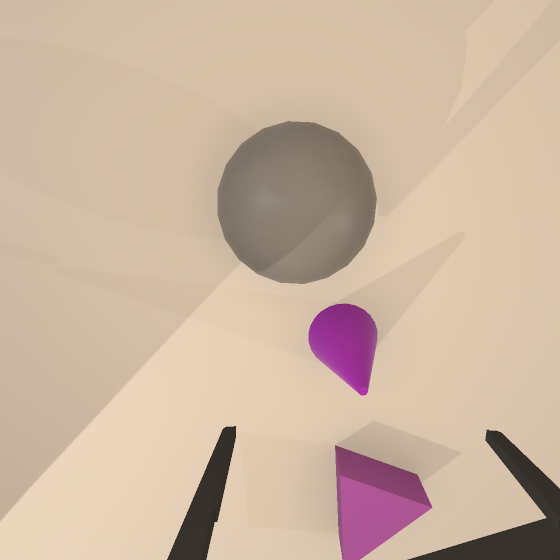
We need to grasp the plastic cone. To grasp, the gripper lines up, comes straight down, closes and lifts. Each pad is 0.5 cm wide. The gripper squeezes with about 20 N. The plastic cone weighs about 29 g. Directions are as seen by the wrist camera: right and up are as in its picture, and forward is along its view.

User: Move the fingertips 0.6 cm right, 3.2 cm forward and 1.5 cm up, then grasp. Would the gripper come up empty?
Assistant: No
